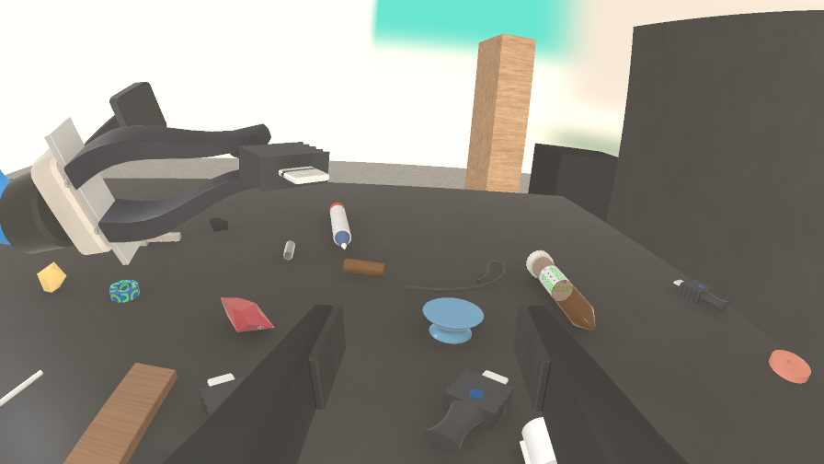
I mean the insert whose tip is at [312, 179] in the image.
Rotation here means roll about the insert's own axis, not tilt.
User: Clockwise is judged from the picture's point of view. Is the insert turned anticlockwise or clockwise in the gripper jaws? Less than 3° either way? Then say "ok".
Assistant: Clockwise
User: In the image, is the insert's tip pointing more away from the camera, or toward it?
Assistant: Toward
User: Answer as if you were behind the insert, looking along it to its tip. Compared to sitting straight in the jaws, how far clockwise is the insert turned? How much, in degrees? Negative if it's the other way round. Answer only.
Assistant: -24
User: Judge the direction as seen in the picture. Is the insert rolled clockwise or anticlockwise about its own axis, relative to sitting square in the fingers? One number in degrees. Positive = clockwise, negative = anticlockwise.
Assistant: 24
